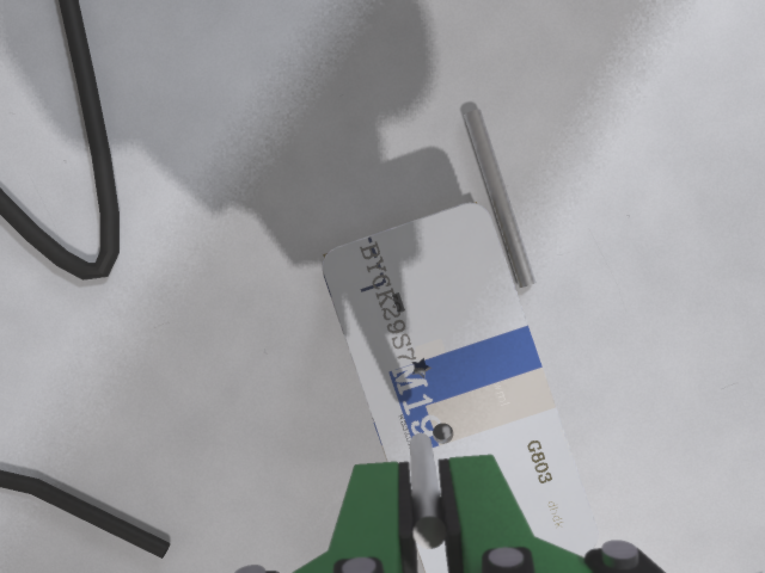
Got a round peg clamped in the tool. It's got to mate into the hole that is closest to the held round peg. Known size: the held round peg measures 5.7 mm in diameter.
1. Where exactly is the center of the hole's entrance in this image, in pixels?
(443, 433)
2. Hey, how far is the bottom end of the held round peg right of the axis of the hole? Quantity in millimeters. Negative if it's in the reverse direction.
-6.7
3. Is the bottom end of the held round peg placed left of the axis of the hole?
Yes
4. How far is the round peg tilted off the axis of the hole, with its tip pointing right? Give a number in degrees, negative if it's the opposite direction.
0
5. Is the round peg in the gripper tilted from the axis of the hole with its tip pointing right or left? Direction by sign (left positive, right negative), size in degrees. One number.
0
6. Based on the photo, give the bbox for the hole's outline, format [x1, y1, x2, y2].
[432, 423, 453, 443]
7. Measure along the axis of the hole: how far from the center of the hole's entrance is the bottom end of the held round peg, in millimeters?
Unclear when looking along the axis: probably 4 to 25 mm. A look from the side would settle it.
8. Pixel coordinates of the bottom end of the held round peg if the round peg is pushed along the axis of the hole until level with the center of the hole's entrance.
(419, 429)
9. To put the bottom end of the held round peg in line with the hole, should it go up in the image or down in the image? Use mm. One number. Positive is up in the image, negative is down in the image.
-1.0
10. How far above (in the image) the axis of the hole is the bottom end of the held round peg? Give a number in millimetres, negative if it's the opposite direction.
1.0
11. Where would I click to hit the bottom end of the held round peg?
(420, 443)
